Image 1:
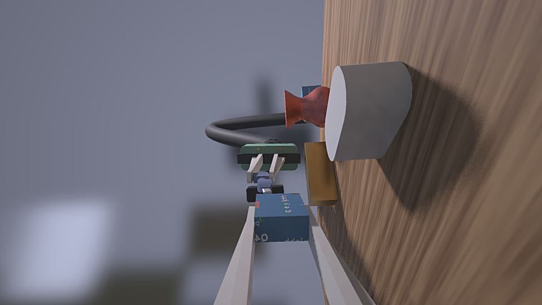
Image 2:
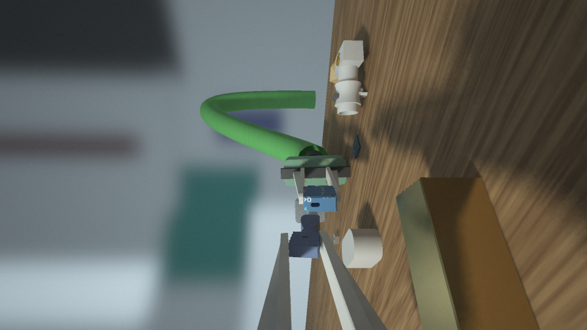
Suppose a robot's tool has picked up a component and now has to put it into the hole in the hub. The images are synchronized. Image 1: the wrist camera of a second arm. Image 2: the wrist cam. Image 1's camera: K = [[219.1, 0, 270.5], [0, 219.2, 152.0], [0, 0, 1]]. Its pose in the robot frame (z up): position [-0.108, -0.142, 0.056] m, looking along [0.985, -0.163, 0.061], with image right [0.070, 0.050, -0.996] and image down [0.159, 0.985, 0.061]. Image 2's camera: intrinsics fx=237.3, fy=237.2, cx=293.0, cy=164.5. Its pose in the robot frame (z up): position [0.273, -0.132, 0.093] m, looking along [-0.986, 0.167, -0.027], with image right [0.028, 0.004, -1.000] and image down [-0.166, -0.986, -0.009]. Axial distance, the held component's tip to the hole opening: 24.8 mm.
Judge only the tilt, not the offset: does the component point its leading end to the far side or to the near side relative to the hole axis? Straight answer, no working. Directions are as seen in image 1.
near side
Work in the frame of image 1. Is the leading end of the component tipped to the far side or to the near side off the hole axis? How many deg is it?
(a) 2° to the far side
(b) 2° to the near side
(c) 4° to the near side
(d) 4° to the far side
b
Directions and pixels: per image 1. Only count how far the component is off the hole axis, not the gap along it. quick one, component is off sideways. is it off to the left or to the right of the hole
to the left
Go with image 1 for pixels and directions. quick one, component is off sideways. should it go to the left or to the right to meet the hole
to the right
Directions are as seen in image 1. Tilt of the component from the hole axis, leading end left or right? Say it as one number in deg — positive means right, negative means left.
7
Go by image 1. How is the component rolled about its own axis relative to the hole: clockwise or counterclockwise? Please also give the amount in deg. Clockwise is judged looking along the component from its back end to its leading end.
0°
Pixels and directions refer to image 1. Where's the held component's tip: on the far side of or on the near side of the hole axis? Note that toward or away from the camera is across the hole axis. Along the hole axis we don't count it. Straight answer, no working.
far side
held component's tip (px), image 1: [267, 193]
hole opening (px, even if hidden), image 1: [271, 202]
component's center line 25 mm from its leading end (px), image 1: [264, 184]
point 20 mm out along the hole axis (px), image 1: [270, 193]
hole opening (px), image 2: [315, 204]
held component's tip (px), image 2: [313, 213]
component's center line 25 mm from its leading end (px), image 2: [310, 225]
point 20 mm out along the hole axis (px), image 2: [316, 212]
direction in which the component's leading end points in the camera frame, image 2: [0.17, -0.13, 0.98]
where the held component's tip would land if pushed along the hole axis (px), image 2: [312, 203]
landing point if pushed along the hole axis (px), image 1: [268, 205]
